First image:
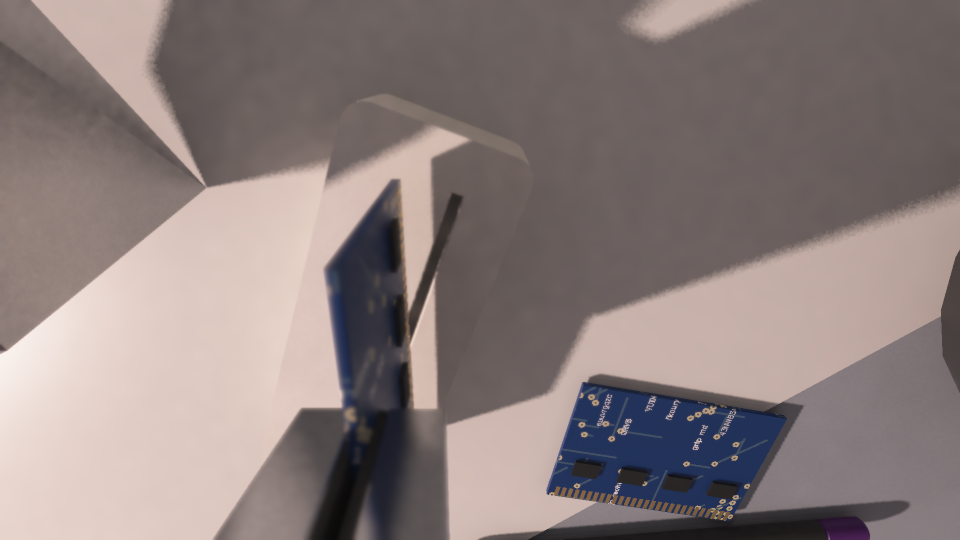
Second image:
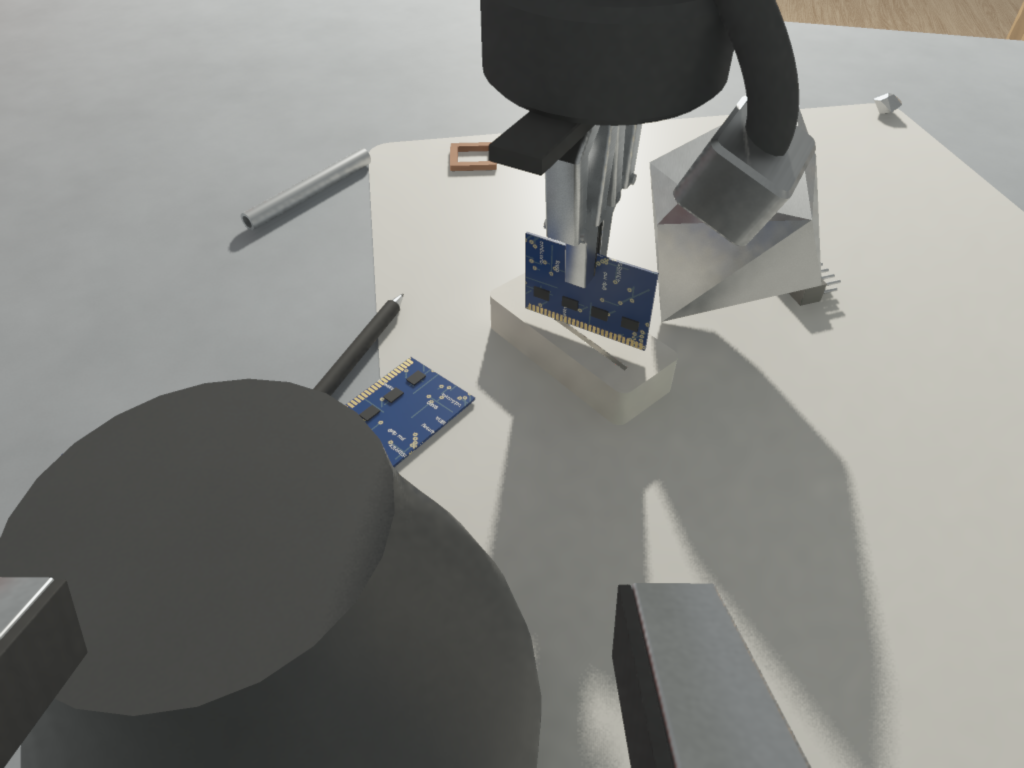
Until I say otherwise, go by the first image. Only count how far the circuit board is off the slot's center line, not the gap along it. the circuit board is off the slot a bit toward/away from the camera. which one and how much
toward, 2 mm
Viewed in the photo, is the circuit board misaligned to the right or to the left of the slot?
Left
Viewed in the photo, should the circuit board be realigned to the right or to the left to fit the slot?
Right
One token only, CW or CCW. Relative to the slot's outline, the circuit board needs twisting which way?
CW
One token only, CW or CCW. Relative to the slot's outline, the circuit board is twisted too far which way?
CCW
